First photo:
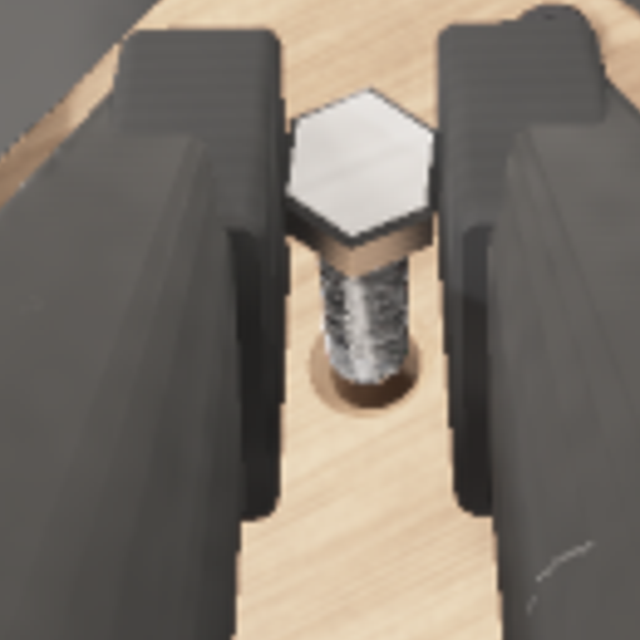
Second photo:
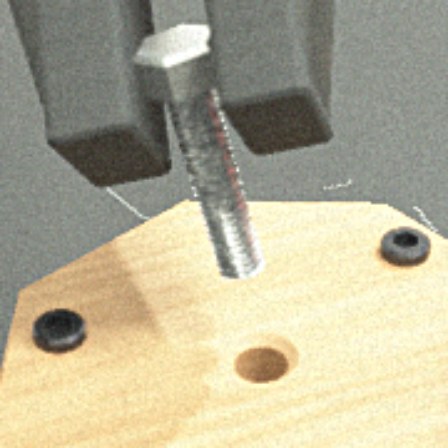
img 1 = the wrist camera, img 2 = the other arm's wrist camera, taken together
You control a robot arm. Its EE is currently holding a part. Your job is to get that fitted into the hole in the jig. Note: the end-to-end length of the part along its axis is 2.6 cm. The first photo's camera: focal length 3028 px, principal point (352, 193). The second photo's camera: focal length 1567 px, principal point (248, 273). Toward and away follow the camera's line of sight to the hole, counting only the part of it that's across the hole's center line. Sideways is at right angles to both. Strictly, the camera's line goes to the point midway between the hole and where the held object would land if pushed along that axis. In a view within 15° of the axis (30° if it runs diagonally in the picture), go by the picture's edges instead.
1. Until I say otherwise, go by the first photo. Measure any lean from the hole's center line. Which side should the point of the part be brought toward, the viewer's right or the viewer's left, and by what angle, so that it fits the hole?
The viewer's right, 9°
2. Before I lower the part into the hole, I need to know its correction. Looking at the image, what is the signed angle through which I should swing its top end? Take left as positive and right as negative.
9°
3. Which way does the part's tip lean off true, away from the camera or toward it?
Away
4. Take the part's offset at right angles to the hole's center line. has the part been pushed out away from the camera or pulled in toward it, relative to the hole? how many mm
pulled in toward the camera, 4.2 mm
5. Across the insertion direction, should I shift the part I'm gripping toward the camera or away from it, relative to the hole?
I should shift it away from the camera.
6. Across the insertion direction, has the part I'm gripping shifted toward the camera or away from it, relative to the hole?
It has shifted toward the camera.
